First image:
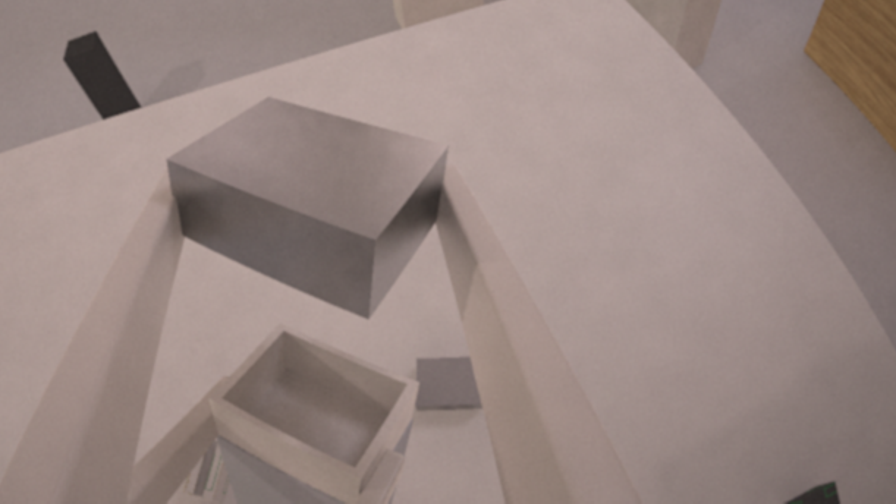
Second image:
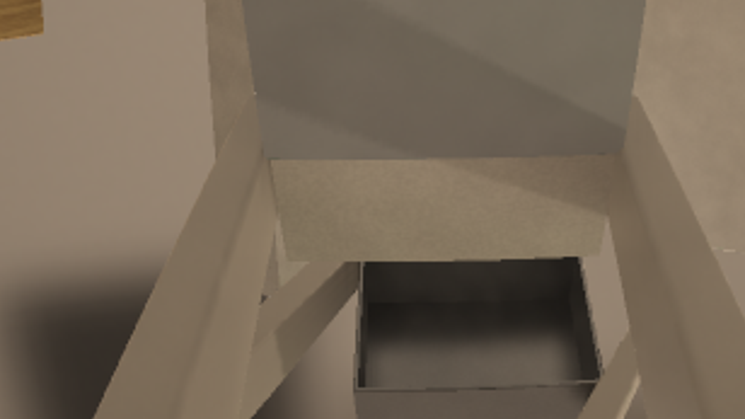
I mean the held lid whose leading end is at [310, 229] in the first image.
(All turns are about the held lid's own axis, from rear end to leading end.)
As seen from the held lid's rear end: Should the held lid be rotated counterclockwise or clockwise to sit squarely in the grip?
counterclockwise
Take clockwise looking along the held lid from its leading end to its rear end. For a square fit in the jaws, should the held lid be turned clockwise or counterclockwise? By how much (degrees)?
32° clockwise
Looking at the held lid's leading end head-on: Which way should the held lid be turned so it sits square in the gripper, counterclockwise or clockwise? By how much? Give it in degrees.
32° clockwise
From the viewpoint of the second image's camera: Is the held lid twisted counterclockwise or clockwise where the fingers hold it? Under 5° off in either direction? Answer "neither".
counterclockwise
